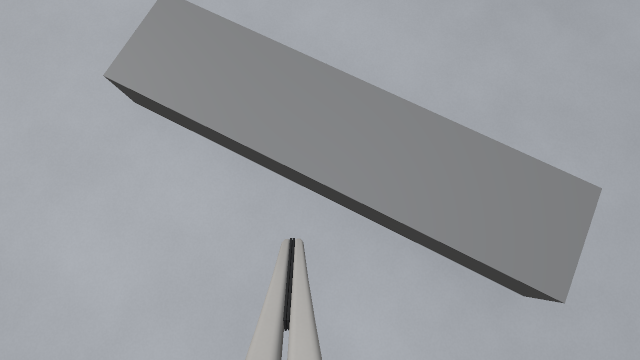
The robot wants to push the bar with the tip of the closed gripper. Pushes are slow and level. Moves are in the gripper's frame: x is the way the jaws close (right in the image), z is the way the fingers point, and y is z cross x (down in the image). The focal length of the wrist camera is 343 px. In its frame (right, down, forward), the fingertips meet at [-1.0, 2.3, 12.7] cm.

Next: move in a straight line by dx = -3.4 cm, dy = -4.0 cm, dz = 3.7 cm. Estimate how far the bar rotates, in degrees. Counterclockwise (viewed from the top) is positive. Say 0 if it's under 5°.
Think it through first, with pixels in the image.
The push goes from [293, 242] to [208, 108].
In the image, it goes mostly up.
The center of mass is at [340, 140]. Projected to the push's height, it's at [339, 144].
The push's line passes left of the center of mass.
Pushing up, left of the center of mass, turns it clockwise.
Answer: -7

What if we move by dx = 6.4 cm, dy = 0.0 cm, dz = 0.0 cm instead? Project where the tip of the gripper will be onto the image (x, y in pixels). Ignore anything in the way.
[464, 237]

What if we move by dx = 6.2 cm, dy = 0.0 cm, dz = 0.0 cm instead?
[460, 237]
